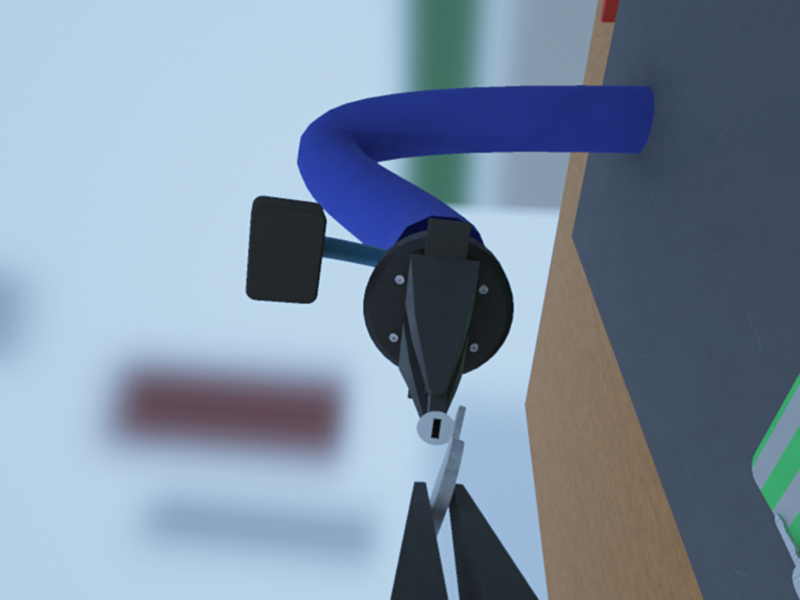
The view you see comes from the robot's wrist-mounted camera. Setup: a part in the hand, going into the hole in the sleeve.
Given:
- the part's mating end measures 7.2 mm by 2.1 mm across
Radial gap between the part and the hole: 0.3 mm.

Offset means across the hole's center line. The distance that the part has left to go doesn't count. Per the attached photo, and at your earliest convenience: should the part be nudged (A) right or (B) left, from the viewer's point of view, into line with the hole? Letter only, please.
B
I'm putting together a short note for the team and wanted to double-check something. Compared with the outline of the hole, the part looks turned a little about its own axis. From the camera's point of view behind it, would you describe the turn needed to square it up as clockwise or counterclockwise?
Counterclockwise
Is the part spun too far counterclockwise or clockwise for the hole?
Clockwise
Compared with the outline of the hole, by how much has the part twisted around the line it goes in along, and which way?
Clockwise, 10°.
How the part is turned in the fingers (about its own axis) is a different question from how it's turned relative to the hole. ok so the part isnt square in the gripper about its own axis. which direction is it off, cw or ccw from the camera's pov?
cw
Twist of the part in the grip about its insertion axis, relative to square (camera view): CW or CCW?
CW
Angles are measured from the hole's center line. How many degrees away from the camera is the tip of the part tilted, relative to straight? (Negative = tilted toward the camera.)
2°
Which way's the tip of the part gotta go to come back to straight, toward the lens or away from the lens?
Toward
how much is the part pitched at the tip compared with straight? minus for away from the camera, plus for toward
-2°
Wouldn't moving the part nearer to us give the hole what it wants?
No
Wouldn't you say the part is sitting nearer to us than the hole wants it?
Yes
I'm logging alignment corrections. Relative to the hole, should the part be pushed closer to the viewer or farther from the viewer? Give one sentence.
It should be pushed farther from the viewer.
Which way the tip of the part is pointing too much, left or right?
It points too much to the right.
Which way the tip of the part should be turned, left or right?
It should be turned to the left.
